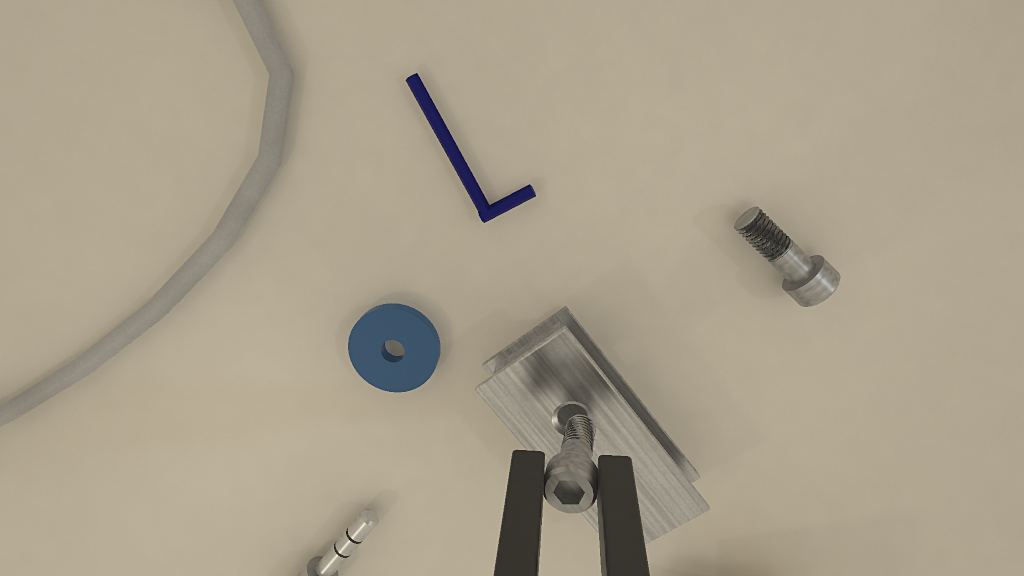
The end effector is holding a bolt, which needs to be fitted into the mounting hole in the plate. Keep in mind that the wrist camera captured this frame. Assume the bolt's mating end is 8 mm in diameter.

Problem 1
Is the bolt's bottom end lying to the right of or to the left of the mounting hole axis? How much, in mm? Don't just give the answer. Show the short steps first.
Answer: Tip at (581, 427), mounting hole at (572, 419)
Gap along the axis ≈ 3.8 mm
Pushed straight in, it lands at (580, 419)
Its miss has a component of 8.5 px to the right
Scale that way ≈ 3.74 px/mm
Offset = 8.5 / 3.74 = 2.3 mm
=> 2.3 mm right
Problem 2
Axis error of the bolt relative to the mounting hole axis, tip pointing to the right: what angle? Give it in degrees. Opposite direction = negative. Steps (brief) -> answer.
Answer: Tip at (581, 427)
20 mm back along its center line: (572, 471)
If it were straight, that would be at (582, 471)
The difference has a component of 9.4 px to the left
At about 4.3 px/mm, that's 9.4 / 4.3 = 2.2 mm
Its tail end leans asin(2.2 / 20) = 6° that way, so its tip points to the right
=> 6
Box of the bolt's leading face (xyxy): [566, 414, 595, 439]
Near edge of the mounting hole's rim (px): (572, 405)
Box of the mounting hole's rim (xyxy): [557, 406, 587, 432]
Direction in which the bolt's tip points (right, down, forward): [0.21, -0.32, 0.92]
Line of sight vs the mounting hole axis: 30 deg
